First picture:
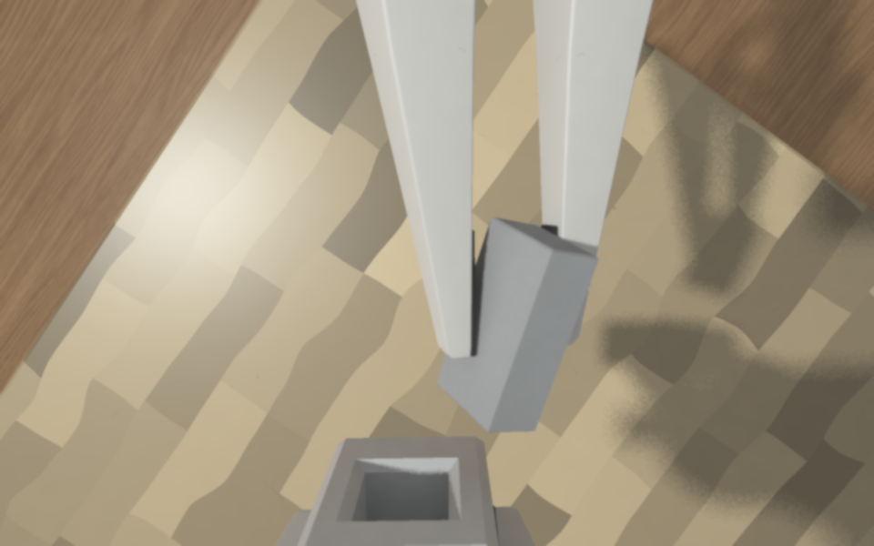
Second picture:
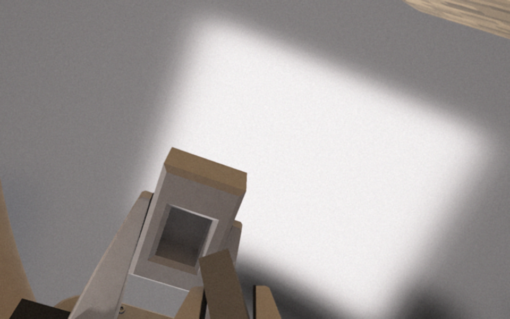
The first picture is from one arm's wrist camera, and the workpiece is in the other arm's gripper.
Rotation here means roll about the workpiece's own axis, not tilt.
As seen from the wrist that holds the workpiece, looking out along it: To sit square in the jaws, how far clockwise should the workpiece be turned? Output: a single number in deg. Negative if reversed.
11

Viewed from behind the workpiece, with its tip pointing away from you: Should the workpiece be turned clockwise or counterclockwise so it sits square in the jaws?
clockwise

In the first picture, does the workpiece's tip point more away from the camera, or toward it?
away
